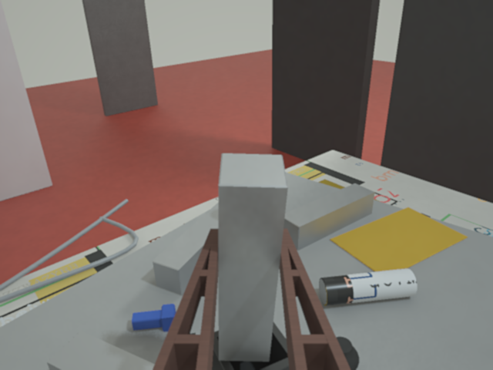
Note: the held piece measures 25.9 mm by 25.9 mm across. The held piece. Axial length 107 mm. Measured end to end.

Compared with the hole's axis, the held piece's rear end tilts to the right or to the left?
right
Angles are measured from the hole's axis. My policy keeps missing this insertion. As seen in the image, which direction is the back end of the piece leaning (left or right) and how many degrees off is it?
Right, 3.4 degrees
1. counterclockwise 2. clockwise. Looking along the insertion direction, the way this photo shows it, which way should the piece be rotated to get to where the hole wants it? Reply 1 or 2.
1
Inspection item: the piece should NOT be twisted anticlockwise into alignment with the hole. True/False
False
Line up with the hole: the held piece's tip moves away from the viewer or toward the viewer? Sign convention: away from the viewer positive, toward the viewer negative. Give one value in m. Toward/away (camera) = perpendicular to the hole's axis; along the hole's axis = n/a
-0.0029
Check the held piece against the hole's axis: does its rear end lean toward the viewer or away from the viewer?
toward
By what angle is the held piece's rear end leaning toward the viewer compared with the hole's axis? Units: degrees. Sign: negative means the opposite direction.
5.0
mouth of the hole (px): (252,346)
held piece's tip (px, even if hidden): (243,340)
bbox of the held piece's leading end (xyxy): [219, 320, 267, 361]
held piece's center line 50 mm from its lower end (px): (247,272)
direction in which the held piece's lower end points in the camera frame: [-0.03, 0.85, 0.53]
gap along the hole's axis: 0.0020 m
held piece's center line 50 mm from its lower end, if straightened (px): (240,266)
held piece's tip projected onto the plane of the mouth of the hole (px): (243,342)
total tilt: 6.1°
